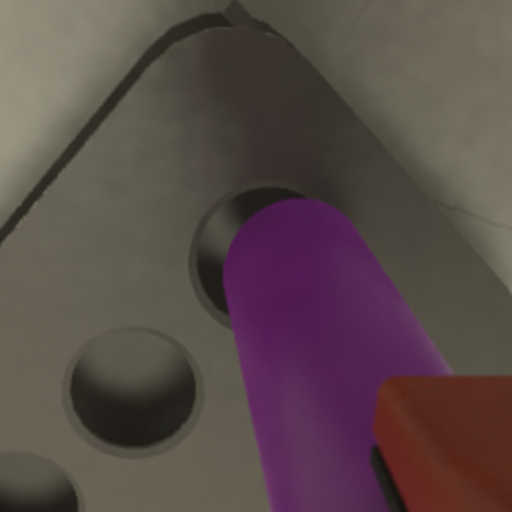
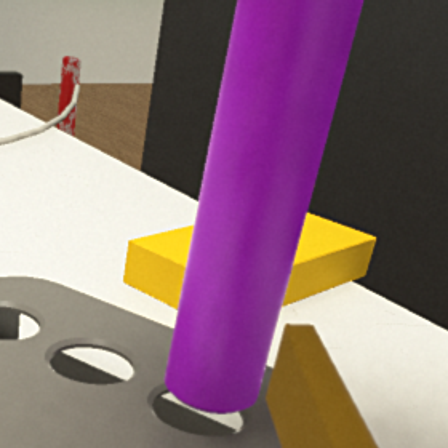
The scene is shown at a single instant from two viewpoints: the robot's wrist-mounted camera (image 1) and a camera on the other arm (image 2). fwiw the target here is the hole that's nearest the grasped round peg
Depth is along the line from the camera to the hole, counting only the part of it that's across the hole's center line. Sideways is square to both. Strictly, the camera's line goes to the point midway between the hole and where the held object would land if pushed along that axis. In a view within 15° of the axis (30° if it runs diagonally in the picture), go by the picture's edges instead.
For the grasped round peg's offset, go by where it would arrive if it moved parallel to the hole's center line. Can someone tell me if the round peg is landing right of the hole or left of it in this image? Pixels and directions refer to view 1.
It's landing right of it.
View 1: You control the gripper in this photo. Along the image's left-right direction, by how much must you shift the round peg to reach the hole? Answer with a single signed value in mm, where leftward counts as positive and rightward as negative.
+3.9 mm
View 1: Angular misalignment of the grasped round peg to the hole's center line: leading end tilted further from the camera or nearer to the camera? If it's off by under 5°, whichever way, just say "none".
none
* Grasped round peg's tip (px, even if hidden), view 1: (292, 269)
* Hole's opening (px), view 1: (266, 261)
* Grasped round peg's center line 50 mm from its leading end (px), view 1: (339, 382)
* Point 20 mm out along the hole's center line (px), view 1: (277, 298)
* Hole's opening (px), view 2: (198, 406)
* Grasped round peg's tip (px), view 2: (209, 392)
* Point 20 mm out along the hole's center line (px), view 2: (212, 340)
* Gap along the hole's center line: 6.9 mm
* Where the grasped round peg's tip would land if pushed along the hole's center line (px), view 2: (204, 414)
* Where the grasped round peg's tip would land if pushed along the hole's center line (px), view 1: (288, 257)
